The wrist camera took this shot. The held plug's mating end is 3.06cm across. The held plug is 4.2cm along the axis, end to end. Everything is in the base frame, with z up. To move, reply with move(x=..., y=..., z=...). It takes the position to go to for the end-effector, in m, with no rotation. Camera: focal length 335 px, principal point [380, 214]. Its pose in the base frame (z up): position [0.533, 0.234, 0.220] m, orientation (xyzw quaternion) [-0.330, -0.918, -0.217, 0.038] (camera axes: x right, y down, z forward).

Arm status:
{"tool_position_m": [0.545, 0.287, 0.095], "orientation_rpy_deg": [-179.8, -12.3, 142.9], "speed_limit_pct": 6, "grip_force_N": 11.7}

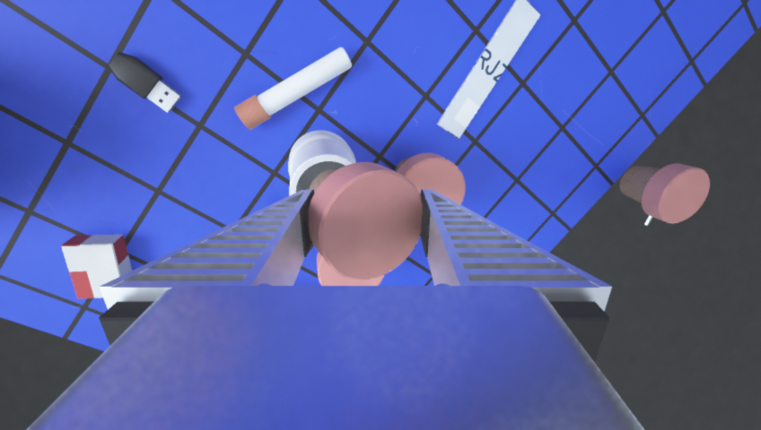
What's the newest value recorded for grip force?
11.7 N

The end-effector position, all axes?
[0.545, 0.287, 0.095]

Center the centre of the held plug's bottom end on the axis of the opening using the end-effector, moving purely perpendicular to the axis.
move(x=0.547, y=0.286, z=0.095)
